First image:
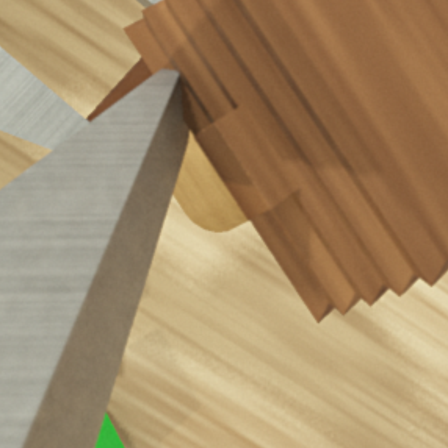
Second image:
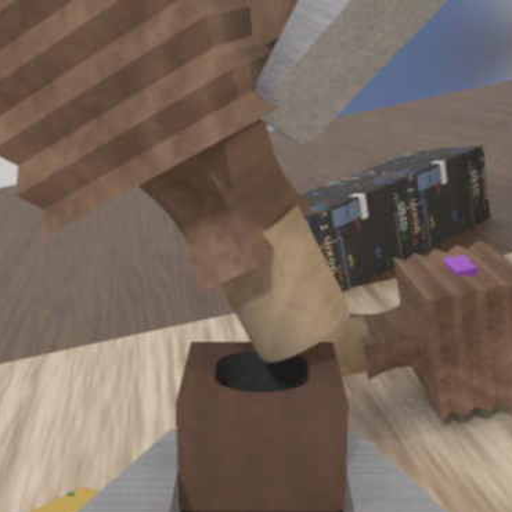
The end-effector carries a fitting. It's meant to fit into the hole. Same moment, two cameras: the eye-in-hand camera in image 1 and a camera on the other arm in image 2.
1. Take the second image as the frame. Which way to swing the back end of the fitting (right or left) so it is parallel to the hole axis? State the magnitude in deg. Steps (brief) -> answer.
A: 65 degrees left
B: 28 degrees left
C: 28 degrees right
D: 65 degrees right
Tip at (306, 333)
50 mm back along its center line: (154, 47)
If it were straight, that would be at (311, 4)
The difference has a component of 158.3 px left
At about 6.73 px/mm, that's 158.3 / 6.73 = 23.5 mm
Its back end leans asin(23.5 / 50) = 28° that way, so its tip points right
So: C
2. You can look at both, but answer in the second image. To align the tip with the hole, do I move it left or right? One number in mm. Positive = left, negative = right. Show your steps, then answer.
Tip at (306, 333), hole at (262, 369)
Gap along the axis ≈ 4.1 mm
Pushed straight in, it lands at (305, 357)
Its miss has a component of 43.6 px right
Scale that way ≈ 6.14 px/mm
Offset = 43.6 / 6.14 = 7.1 mm
So: 7.1
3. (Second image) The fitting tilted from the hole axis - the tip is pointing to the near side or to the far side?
Near side
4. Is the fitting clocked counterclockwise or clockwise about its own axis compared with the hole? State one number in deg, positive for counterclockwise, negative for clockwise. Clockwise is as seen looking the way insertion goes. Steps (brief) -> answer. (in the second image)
Across its tip, its midline runs from (270, 348) to (342, 318)
Matched to the hole, that would run from (269, 352) to (343, 314)
So it's rolled about 17° clockwise
So: -17
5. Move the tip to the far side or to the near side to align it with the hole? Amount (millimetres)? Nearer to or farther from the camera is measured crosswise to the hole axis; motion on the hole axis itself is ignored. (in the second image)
Near side, 6.8 mm
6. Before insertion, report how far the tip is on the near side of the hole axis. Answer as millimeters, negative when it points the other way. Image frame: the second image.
-6.8
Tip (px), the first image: (203, 179)
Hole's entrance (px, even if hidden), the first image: (199, 124)
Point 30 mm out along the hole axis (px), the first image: (222, 127)
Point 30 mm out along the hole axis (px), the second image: (262, 177)
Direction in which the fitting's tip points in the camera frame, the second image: [0.47, 0.84, 0.26]
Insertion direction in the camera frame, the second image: [0.00, 0.94, 0.34]
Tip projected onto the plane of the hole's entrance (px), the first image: (200, 178)
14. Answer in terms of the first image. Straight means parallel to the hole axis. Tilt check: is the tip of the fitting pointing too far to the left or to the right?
left
